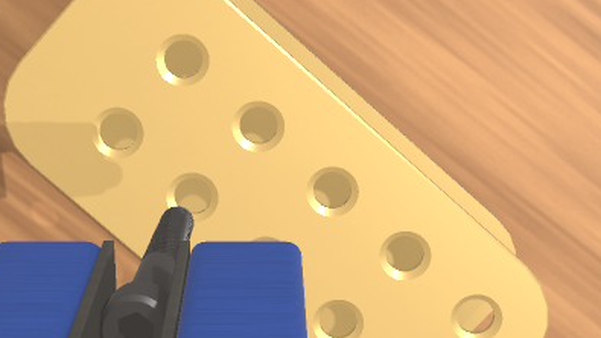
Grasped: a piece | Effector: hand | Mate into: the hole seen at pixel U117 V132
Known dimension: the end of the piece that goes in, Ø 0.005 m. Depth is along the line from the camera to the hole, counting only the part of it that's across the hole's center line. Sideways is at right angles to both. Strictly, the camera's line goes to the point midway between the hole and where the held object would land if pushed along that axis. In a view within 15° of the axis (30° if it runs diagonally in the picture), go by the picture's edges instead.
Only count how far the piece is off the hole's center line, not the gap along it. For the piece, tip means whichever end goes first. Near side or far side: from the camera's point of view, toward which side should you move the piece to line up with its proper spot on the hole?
Near side
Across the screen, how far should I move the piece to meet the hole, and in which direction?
14.8 mm to the left
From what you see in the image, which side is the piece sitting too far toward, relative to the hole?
The right
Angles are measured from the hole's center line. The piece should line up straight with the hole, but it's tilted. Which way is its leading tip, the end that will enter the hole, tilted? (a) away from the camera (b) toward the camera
a
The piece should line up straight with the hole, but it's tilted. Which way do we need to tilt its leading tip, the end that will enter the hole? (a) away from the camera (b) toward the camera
b
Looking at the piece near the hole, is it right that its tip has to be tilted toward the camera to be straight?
Yes
